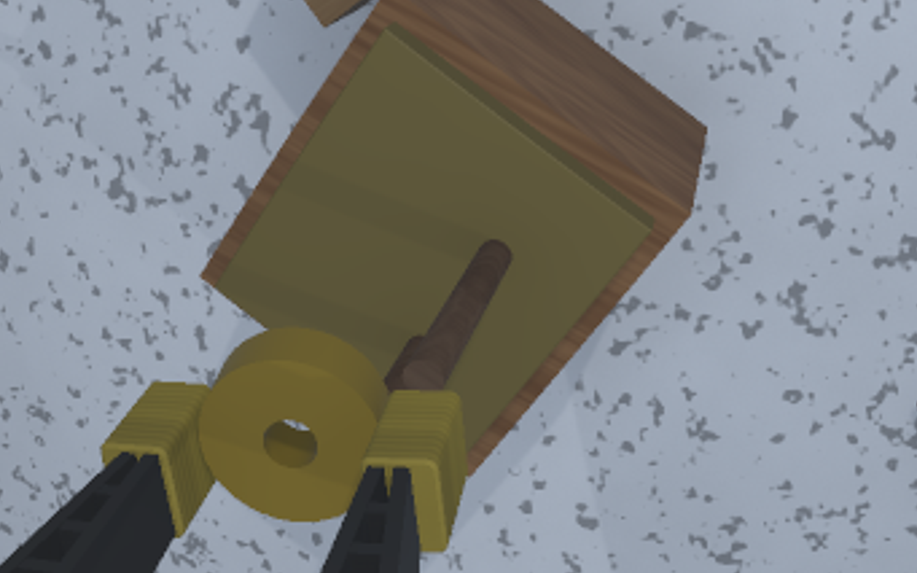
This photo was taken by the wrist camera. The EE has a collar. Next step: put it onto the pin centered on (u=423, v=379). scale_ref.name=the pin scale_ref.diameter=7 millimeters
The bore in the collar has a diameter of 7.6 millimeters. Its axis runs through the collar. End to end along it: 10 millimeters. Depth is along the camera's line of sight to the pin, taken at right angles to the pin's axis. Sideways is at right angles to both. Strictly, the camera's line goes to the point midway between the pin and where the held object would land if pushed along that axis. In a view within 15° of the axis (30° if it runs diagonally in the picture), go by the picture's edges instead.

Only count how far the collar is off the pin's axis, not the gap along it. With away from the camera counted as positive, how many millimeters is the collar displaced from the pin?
-0.8 mm
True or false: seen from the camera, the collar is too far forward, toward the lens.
True
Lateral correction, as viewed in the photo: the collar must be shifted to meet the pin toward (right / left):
Right
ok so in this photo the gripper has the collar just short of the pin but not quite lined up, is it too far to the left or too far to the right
too far to the left
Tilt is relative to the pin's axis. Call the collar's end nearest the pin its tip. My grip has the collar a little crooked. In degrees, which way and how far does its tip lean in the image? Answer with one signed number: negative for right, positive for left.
9°
